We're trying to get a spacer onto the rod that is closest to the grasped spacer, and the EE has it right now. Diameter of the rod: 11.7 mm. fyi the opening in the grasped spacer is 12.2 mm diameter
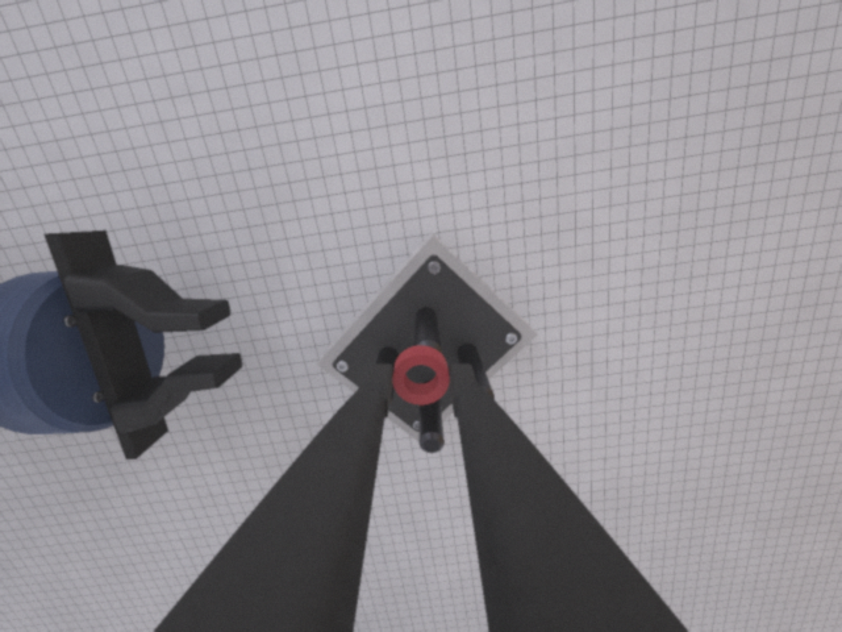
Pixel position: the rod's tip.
(428, 355)

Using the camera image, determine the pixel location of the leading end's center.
(420, 369)

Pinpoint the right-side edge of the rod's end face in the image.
(437, 355)

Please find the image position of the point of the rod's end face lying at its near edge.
(427, 346)

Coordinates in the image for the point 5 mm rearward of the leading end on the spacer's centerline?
(421, 376)

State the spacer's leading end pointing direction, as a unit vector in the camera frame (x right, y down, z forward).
[0.00, -0.33, 0.95]

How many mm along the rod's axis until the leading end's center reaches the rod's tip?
12.9 mm

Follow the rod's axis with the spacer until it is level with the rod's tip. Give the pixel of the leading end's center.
(420, 355)

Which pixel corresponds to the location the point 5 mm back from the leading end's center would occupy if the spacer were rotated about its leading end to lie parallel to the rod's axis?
(420, 376)
